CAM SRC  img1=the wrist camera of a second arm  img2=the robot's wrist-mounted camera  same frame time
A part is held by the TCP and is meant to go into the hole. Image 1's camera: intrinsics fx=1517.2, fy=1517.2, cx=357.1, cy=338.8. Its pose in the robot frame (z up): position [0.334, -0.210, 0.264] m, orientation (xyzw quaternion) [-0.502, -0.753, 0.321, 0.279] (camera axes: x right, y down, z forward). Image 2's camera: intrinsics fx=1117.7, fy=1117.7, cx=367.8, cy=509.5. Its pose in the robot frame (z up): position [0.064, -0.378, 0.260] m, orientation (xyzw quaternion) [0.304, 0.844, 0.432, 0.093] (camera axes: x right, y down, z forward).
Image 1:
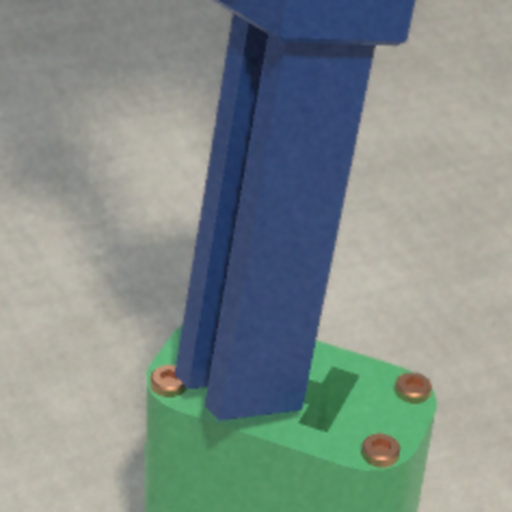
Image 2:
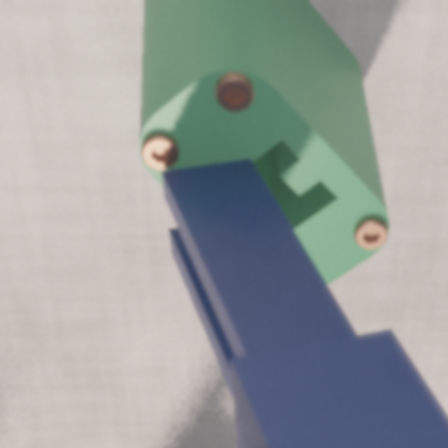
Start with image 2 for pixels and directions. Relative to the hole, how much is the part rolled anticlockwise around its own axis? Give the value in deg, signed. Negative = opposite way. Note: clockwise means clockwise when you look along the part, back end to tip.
-39

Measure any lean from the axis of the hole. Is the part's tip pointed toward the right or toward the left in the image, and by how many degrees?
Toward the left, 13°

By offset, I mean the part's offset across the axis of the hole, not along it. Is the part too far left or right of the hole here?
left

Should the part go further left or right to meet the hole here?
right

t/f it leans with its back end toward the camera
true

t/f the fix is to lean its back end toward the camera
false
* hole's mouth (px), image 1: (300, 389)
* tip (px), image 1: (237, 394)
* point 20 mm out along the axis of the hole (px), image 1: (309, 302)
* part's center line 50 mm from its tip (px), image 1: (287, 121)
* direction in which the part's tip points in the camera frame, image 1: [-0.19, 0.89, 0.40]
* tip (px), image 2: (209, 205)
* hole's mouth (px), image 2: (276, 194)
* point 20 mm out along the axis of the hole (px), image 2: (282, 263)
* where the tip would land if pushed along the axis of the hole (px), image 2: (209, 195)
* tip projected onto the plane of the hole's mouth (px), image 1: (236, 407)

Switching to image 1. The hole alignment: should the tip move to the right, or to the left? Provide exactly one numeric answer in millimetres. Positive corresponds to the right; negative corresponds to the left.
11.0

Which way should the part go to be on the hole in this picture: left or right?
right
